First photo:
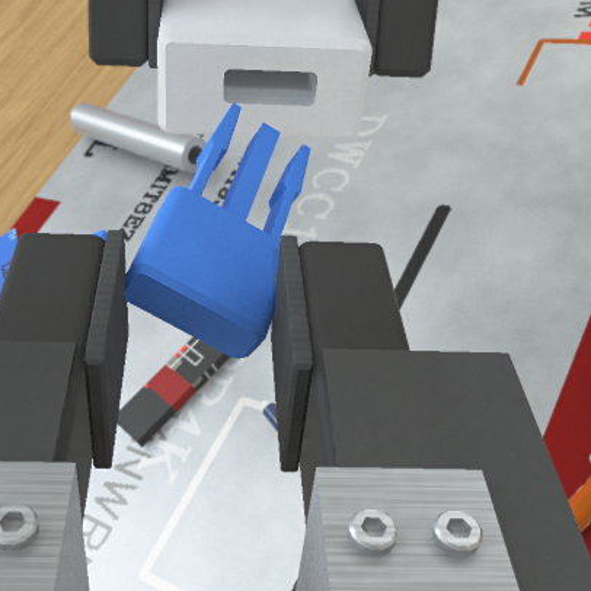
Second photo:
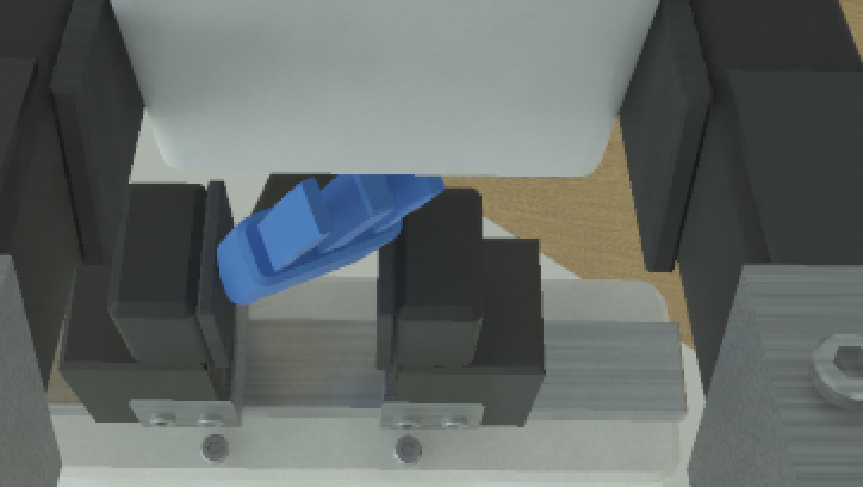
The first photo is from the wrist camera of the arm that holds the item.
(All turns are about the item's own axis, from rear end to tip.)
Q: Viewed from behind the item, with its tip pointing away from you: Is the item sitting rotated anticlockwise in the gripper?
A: no
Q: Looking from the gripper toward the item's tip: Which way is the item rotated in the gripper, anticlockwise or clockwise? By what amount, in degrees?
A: 23 deg clockwise
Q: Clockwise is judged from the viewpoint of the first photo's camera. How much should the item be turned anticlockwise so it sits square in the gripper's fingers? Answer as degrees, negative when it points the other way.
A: 23
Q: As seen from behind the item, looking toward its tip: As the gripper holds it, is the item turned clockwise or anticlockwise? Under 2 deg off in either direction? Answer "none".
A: clockwise
